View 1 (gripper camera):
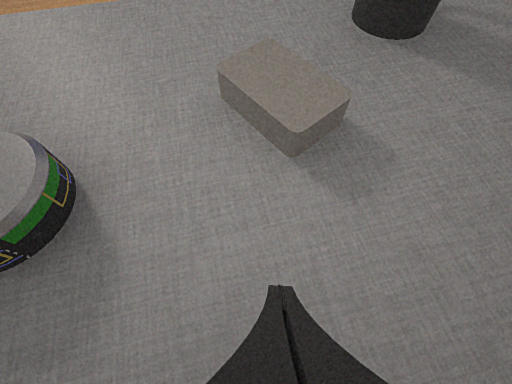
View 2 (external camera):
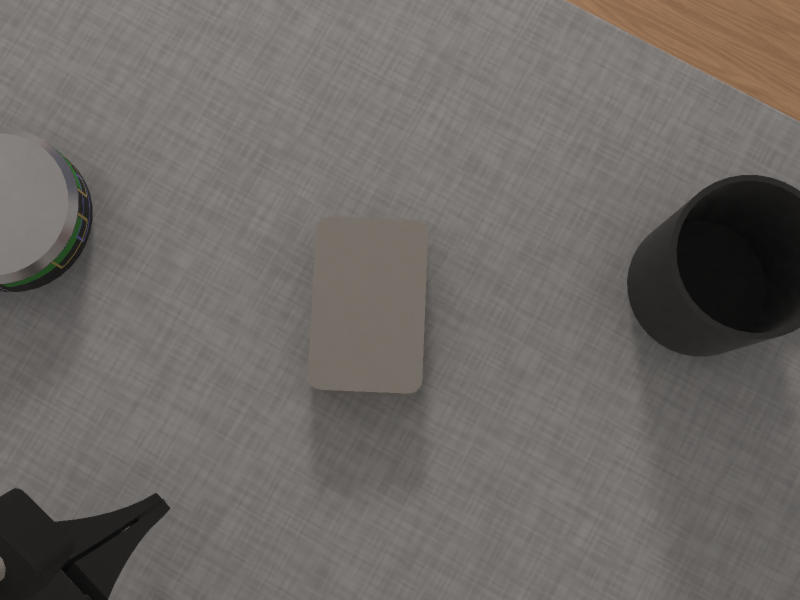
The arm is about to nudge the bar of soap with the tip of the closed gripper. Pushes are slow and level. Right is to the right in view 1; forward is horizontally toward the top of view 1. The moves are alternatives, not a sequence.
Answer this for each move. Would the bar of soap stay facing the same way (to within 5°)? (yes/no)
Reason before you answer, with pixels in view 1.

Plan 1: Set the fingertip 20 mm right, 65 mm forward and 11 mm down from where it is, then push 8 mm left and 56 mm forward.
Center of mass: (280, 94)
Path: (304, 184) to (287, 119)
The line of the push goes through the center of mass.
That leaves almost no lever to turn it.
Answer: yes

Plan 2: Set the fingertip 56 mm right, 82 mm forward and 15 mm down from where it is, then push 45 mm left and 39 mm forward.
Center of mass: (280, 94)
Path: (356, 166) to (286, 124)
Looking along the push, its line passes 19 mm left of the center of mass.
Pushing on the left turns it clockwise.
Answer: no

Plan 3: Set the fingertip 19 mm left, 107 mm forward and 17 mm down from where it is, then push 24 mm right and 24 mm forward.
Center of mass: (280, 94)
Path: (245, 140) to (276, 116)
Looking along the push, its line passes 10 mm right of the center of mass.
Pushing on the right turns it counterclockwise.
Answer: no

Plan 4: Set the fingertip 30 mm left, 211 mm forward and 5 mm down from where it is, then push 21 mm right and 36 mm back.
Center of mass: (280, 94)
Path: (234, 39) to (259, 66)
Looking along the push, its line passes 1 mm right of the center of mass.
That leaves almost no lever to turn it.
Answer: yes

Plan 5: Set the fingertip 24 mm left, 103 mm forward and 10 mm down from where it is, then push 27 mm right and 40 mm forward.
Center of mass: (280, 94)
Path: (237, 137) to (274, 96)
Looking along the push, its line passes 1 mm left of the center of mass.
That leaves almost no lever to turn it.
Answer: yes
